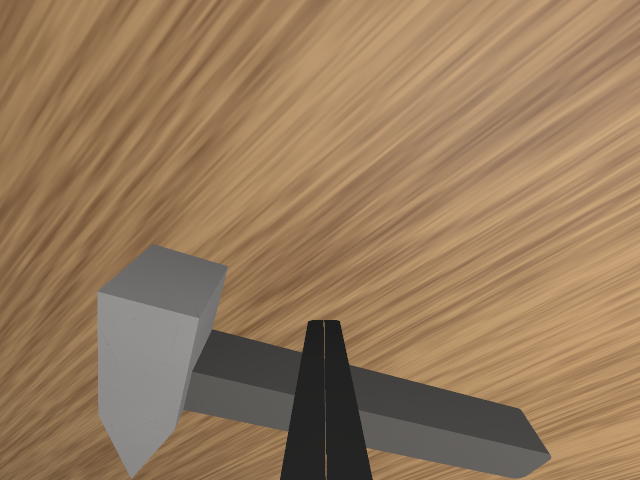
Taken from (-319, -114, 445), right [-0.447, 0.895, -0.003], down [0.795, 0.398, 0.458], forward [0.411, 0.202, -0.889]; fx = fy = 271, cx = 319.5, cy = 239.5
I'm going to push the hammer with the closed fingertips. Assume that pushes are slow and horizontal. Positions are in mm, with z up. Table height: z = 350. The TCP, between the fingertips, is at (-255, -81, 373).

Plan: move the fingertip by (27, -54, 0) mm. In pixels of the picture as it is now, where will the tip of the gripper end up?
(155, 327)

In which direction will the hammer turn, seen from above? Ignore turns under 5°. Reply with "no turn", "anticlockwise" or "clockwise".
anticlockwise

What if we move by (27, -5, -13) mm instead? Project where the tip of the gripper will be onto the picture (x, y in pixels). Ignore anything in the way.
(285, 343)

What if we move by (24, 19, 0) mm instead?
(339, 382)

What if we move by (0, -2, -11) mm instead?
(319, 304)

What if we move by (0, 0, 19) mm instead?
(324, 375)
